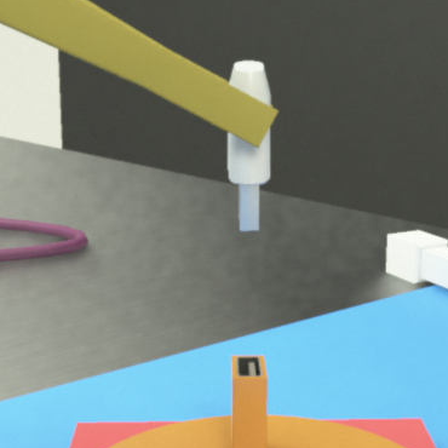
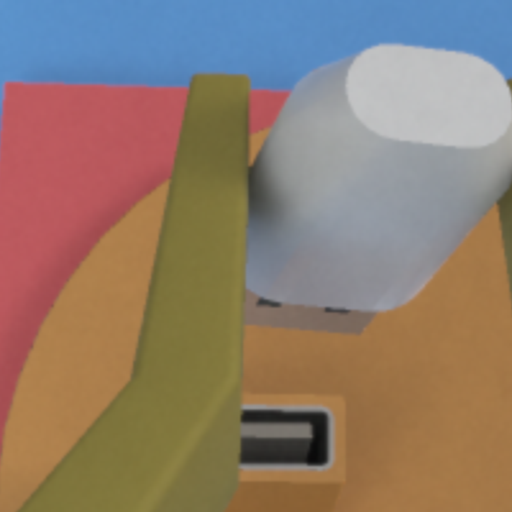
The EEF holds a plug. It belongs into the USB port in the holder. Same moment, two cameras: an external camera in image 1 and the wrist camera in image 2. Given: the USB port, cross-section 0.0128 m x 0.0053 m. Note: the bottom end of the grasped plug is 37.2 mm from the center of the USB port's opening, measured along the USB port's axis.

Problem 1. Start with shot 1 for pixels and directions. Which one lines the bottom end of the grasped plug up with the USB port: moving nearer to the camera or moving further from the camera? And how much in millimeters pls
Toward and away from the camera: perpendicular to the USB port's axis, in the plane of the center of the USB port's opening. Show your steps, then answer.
Shot 1: tip at (248, 221), USB port at (248, 366)
Shot 2: tip at (287, 302), USB port at (262, 437)
Let g be the gap along the axis, d the offset away from shot 1's camera, and s the offset to the right in shot 1
s ≈ -0.2 mm
In shot 1 it looks 34.7 mm out along the axis: 0.93 g + 0.36 d = 34.7
In shot 2 it looks -0.1 mm across the axis (right is positive): -0.99 d - 0.14 s = -0.1
Solving: g = 37.3 mm, d = 0.1 mm
So: nearer, 0.1 mm
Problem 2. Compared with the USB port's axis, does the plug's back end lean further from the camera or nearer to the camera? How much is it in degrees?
nearer, 9°
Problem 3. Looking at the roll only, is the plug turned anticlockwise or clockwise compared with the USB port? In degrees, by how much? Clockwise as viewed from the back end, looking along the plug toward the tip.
clockwise, 1°
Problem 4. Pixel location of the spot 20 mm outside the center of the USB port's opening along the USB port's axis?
(249, 290)
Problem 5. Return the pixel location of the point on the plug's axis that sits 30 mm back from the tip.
(248, 101)
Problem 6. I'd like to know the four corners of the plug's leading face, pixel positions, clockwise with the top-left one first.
(239, 212), (257, 212), (259, 231), (240, 231)
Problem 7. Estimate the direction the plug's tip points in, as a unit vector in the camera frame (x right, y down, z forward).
[0.00, 0.92, 0.38]
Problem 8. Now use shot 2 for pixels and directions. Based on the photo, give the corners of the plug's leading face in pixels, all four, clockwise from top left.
(213, 267), (360, 281), (361, 336), (211, 322)
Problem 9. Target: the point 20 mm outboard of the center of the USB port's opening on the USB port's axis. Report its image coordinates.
(275, 370)
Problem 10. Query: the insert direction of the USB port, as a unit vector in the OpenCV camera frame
[-0.08, 0.50, 0.86]
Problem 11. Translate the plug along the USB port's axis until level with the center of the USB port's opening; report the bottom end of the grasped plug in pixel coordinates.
(260, 438)
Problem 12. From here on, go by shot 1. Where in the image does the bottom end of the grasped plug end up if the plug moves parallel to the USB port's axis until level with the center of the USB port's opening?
(248, 366)
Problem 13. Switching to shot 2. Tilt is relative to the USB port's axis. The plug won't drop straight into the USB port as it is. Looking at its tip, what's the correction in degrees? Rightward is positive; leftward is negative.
+9°
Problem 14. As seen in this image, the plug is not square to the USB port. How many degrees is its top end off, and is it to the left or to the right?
9 degrees, to the right
